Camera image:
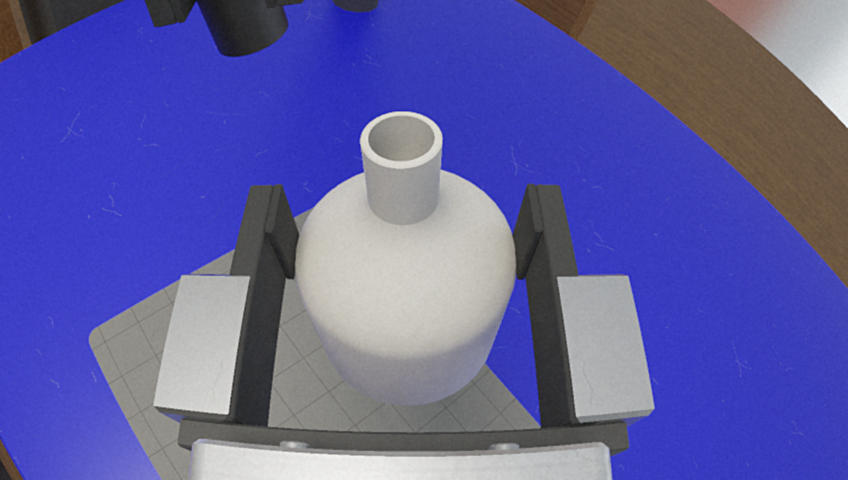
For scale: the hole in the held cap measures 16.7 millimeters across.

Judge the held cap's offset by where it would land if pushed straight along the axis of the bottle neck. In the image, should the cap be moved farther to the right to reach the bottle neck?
Yes

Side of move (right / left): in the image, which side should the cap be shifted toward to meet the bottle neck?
Right

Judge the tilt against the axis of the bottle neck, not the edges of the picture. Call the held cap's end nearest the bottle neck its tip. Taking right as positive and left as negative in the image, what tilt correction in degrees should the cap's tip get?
-6°

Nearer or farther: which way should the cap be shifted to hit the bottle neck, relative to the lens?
Nearer
